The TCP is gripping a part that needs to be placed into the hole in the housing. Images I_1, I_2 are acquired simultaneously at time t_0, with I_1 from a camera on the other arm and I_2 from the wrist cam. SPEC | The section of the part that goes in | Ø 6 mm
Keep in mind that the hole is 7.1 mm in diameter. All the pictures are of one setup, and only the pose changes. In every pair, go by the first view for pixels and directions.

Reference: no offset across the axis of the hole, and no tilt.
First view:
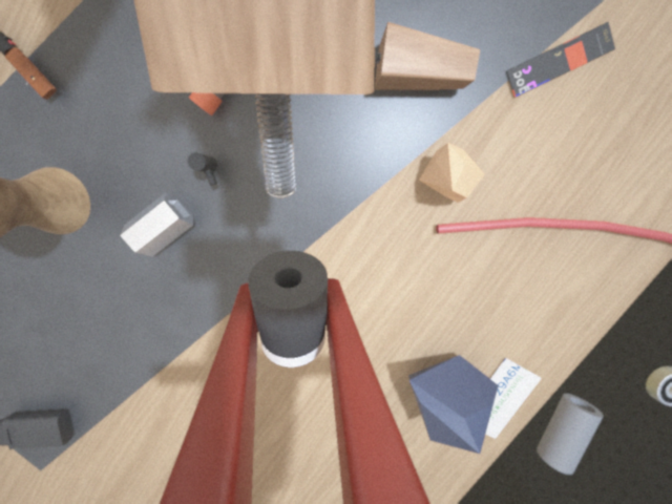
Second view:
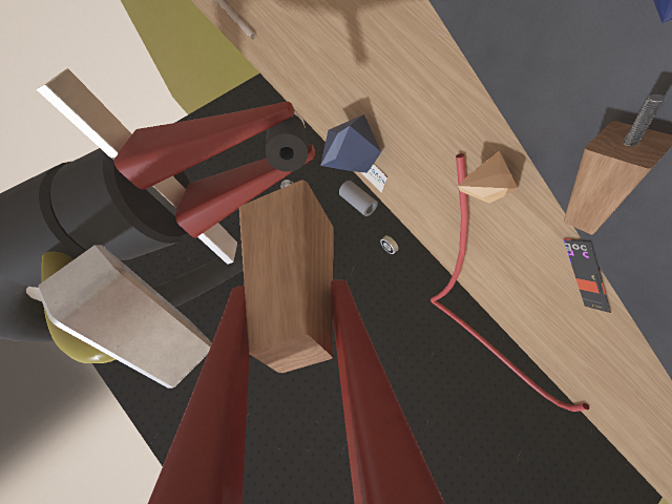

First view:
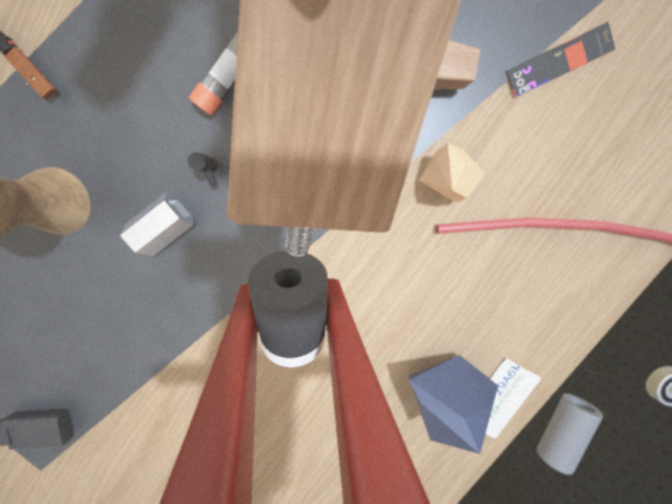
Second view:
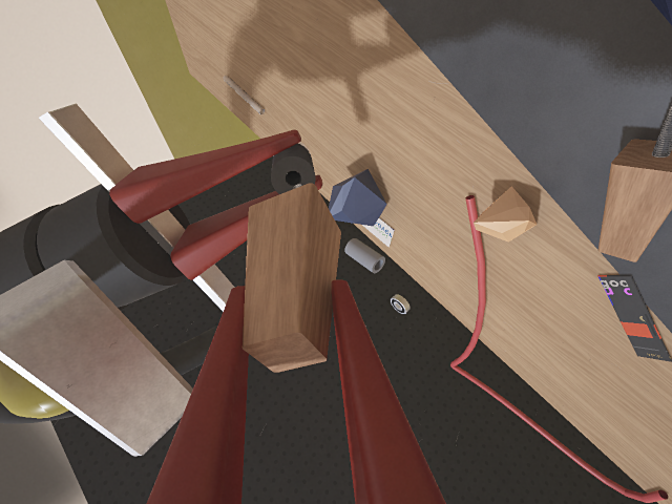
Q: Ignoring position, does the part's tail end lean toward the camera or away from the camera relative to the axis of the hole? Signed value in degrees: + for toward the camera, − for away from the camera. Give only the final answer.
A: 10
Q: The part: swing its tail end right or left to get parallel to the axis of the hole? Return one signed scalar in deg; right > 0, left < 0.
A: -8
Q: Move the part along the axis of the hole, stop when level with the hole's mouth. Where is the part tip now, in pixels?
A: (298, 272)

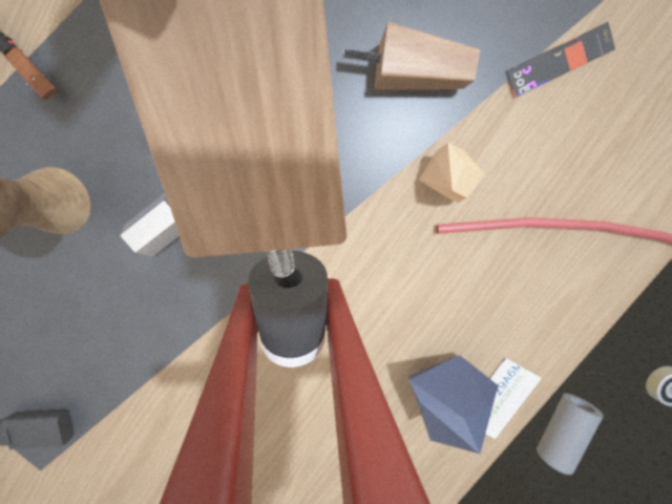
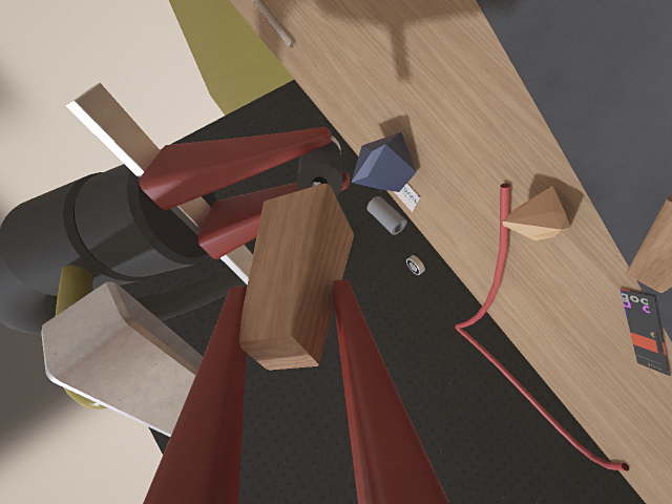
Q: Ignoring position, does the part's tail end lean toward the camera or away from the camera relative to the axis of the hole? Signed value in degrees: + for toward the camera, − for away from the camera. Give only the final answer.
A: 6
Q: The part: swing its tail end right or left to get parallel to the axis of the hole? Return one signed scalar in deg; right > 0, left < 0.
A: 3
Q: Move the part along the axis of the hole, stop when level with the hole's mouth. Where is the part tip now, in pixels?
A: (283, 278)
